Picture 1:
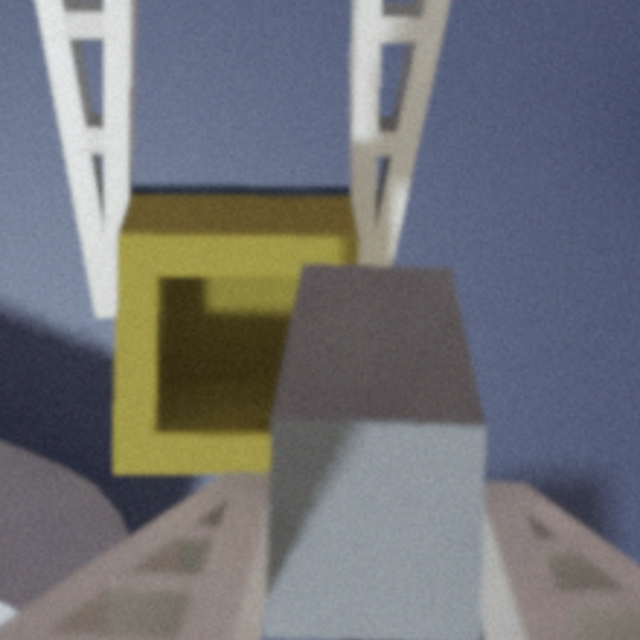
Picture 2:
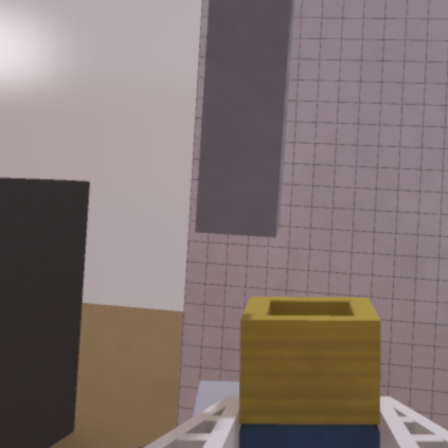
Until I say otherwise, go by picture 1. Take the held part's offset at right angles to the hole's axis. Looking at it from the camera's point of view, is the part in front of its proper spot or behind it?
front
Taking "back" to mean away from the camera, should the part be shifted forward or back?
back
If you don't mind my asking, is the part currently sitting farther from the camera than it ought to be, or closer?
closer
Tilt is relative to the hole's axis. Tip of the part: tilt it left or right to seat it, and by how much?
Left by 3°
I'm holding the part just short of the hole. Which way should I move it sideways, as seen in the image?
Left.
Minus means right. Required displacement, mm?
13.3 mm
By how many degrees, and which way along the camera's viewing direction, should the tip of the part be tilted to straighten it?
5° toward the camera
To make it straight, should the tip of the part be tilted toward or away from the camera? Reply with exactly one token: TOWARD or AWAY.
TOWARD
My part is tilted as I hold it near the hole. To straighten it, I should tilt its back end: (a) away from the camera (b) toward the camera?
a
